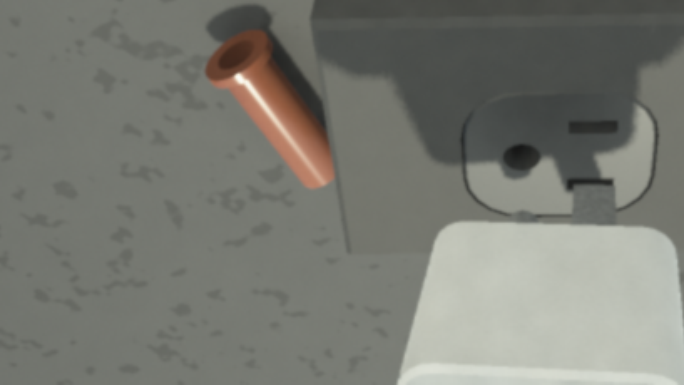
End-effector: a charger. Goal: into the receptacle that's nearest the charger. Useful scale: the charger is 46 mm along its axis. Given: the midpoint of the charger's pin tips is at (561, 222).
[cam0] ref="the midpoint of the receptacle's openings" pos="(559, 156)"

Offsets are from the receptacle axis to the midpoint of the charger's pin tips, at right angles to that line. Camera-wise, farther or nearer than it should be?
Farther

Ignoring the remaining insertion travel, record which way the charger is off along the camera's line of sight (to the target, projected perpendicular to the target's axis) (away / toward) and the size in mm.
Away, 6.2 mm

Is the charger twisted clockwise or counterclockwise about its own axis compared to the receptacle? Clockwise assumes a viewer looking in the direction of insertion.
counterclockwise

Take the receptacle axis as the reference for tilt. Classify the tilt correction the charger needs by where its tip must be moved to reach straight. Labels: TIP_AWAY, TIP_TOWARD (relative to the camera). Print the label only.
TIP_TOWARD

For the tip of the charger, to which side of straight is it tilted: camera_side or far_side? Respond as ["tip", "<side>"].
["tip", "far_side"]

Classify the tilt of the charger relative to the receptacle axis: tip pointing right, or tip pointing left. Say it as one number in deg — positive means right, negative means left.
+5

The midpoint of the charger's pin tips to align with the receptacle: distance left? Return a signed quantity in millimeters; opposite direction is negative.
-0.4

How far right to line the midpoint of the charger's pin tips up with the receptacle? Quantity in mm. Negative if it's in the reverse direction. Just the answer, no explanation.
+0.4

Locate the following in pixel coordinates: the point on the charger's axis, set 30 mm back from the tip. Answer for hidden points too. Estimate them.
(551, 363)

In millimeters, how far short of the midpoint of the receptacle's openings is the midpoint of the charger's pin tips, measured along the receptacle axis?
7.7 mm

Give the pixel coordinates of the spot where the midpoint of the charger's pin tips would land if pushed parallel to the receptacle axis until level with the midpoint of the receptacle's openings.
(558, 184)

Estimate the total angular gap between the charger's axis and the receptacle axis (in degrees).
17°
